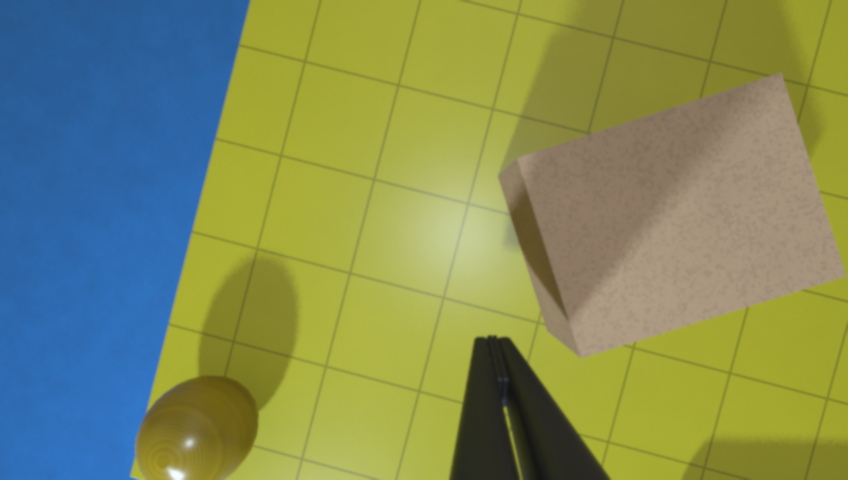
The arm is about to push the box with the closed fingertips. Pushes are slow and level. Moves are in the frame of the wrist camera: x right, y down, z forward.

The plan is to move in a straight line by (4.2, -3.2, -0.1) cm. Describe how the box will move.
It slides along with almost no turn.

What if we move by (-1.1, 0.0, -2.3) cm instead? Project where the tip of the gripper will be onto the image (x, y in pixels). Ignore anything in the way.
(468, 369)
